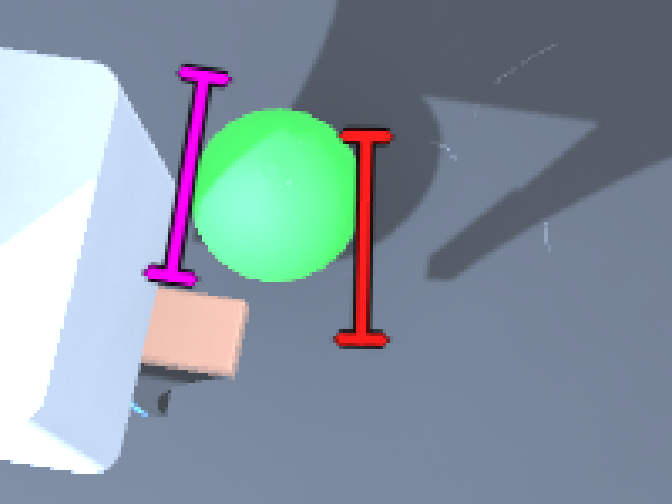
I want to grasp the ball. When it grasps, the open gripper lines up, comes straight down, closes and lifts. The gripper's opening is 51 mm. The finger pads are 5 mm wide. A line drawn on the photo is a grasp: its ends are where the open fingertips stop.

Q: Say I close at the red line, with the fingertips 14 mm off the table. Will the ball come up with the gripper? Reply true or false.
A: false
